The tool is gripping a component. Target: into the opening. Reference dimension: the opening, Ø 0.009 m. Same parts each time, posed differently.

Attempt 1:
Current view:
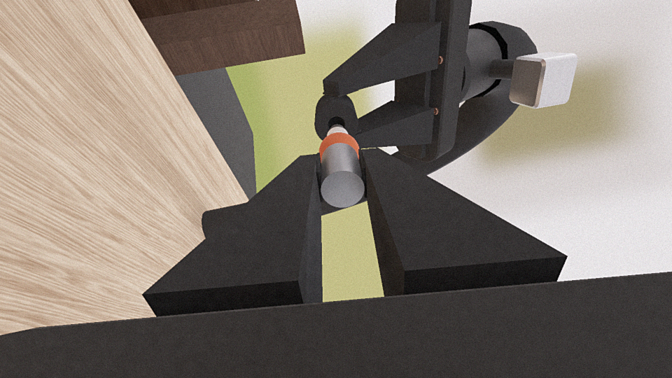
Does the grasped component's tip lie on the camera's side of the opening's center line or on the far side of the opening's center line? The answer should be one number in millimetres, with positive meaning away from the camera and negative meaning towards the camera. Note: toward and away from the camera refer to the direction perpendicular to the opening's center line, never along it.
0.0
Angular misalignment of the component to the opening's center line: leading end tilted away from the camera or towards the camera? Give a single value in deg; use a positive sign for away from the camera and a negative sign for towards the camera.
0.0
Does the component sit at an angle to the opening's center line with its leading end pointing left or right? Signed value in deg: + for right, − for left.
0.0
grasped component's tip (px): [337, 131]

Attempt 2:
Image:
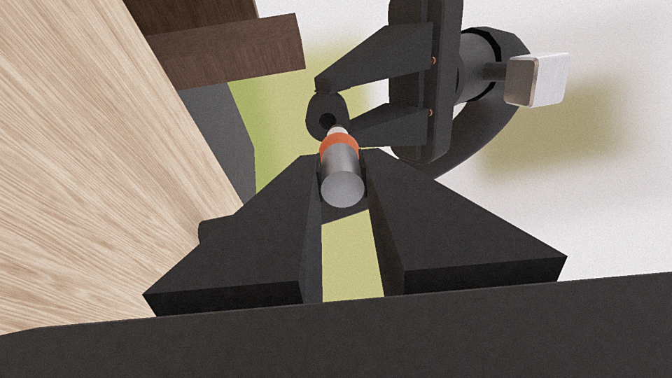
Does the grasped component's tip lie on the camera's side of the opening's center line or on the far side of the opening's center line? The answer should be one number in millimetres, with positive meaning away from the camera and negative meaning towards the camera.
+2.9
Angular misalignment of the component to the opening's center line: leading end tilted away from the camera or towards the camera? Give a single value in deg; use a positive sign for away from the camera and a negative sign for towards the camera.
-2.7
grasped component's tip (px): [337, 131]

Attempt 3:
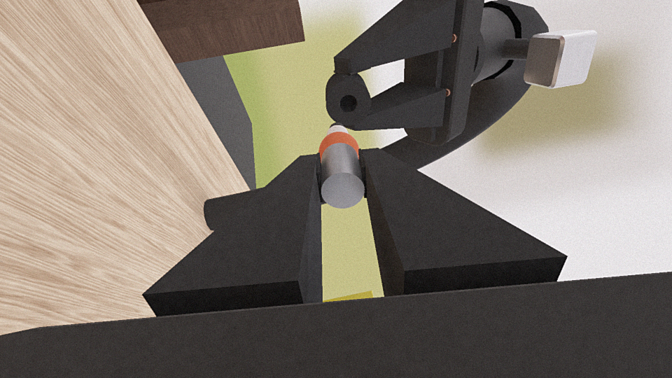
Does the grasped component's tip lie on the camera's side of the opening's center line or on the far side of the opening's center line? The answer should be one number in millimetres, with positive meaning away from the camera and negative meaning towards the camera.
+8.6
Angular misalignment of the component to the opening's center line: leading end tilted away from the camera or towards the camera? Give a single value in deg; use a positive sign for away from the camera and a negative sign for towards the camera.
0.0
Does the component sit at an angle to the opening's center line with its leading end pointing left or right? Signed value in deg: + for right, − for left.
0.0
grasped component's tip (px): [336, 129]

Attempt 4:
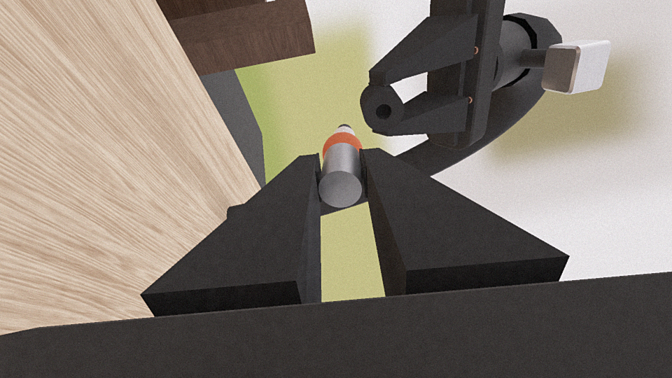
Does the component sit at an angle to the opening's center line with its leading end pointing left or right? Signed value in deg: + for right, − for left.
+3.9
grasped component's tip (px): [344, 131]

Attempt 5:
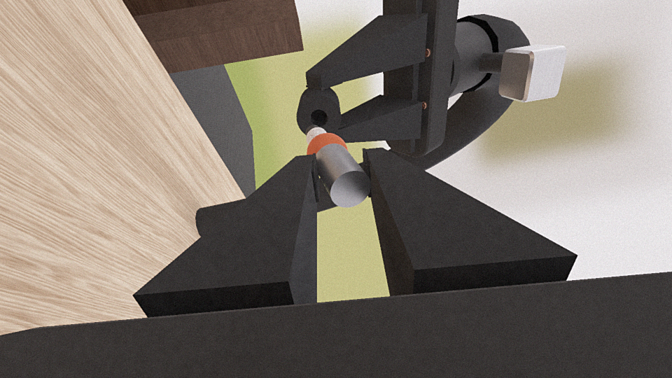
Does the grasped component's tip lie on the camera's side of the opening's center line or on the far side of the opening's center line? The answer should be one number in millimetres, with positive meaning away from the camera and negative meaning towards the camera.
+4.0
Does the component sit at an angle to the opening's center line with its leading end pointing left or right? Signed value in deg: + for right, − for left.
-15.6
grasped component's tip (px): [313, 132]

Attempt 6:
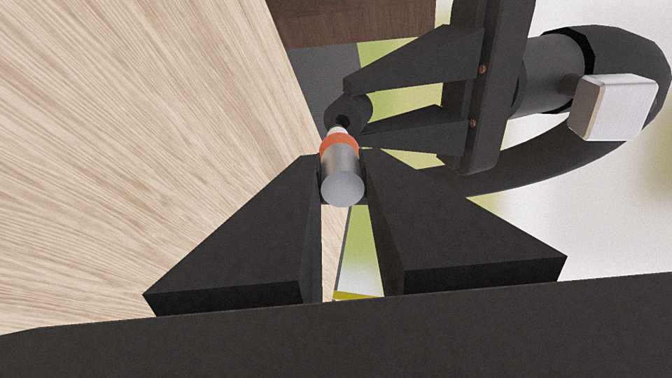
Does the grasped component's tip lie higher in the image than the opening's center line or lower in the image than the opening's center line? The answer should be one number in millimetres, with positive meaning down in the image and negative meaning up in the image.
-4.1
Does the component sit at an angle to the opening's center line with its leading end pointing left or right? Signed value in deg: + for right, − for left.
-23.1
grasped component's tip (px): [337, 131]

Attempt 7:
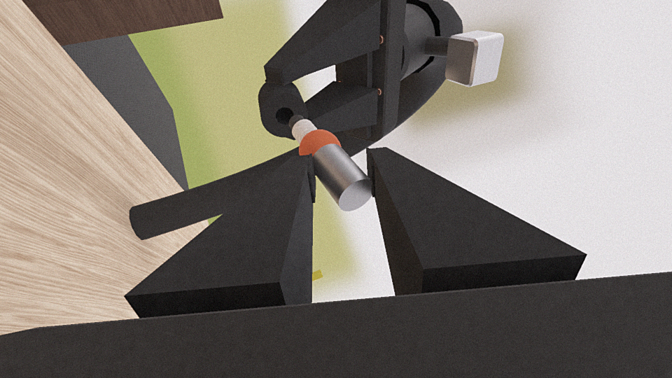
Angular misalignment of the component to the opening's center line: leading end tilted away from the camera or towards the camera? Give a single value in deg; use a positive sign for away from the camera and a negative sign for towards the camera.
-9.5
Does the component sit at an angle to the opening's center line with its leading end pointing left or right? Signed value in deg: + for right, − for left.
-12.6
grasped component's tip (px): [296, 121]

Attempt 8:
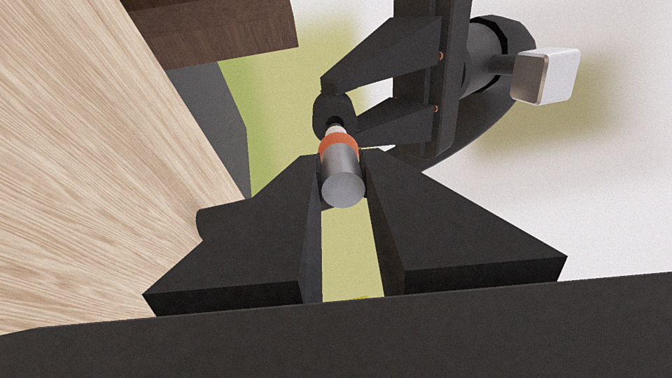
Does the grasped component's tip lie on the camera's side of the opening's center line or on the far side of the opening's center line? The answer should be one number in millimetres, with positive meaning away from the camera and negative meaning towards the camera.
+1.5
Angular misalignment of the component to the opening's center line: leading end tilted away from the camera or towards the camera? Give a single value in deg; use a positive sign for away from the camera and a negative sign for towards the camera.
0.0
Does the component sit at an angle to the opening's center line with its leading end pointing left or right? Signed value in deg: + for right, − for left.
0.0
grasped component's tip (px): [335, 130]
